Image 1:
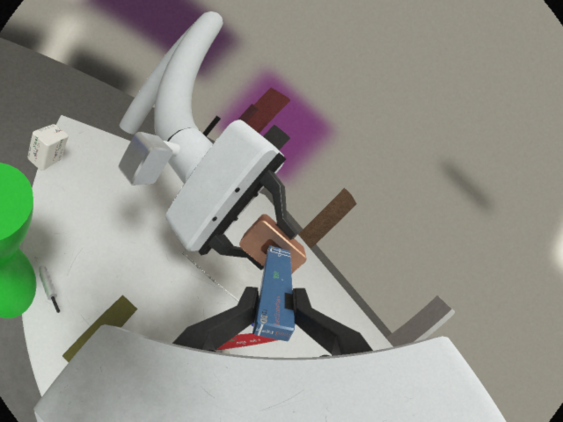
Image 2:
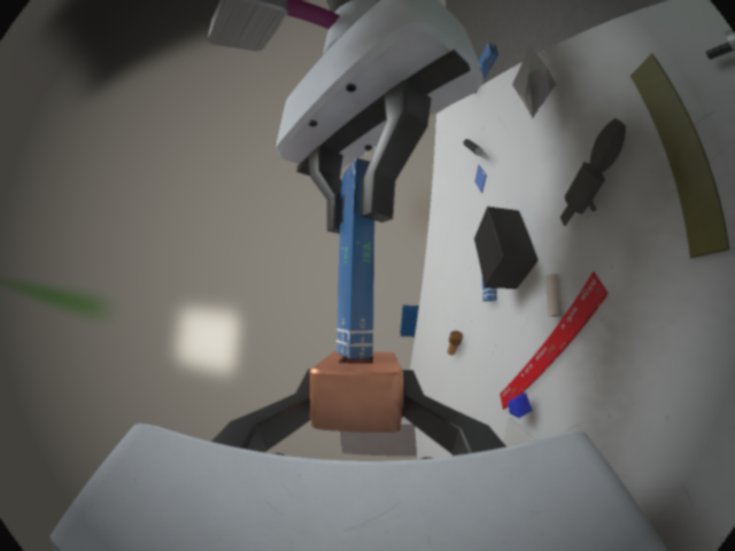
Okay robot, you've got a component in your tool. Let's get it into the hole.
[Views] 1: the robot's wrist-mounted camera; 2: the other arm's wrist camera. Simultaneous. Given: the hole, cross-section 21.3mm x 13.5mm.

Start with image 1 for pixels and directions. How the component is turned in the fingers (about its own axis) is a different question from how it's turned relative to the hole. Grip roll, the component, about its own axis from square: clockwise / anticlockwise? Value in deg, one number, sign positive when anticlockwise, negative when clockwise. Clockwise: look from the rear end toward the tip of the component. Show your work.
Across its tip, its midline runs from (268, 250) to (287, 255)
Square in the fingers, that would run from (268, 252) to (288, 253)
So it's rolled about 16° clockwise
Answer: -16
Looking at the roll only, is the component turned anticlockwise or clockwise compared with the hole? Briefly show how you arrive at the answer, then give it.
Across its tip, its midline runs from (268, 250) to (287, 255)
Matched to the hole, that would run from (270, 246) to (285, 259)
So it's rolled about 26° anticlockwise
Answer: anticlockwise
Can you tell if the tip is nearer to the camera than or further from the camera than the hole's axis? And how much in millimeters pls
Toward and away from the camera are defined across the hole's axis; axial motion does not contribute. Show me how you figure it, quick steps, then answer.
Image 1: tip at (278, 253), hole at (274, 251)
Image 2: tip at (353, 356), hole at (357, 359)
Let g be the gap along the axis, d the offset away from image 1's camera, and s the offset to the right in image 1
s ≈ 3.4 mm
In image 1 it looks 0.7 mm out along the axis: 0.43 g + 0.9 d - 0.02 s = 0.7
In image 2 it looks 1.1 mm out along the axis: 0.99 g + 0.09 d + 0.14 s = 1.1
Solving: g = 0.6 mm, d = 0.6 mm
Answer: 0.6 mm further
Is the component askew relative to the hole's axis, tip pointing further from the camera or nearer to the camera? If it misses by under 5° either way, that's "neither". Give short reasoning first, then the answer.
Tip at (278, 253)
50 mm back along its center line: (275, 288)
If it were straight, that would be at (275, 288)
The difference has a component of 0.1 px further from the camera
At about 1.33 px/mm, that's 0.1 / 1.33 = 0.1 mm
Its rear end leans asin(0.1 / 50) = 0° that way
Answer: neither
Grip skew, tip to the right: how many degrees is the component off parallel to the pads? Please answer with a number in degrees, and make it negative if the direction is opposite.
0
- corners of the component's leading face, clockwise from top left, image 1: (269, 245), (289, 251), (286, 260), (267, 254)
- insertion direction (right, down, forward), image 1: [0.01, -0.26, 0.97]
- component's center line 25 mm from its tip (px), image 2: (354, 298)
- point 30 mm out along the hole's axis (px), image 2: (358, 287)
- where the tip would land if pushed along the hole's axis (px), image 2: (353, 358)
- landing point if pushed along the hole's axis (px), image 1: (278, 252)
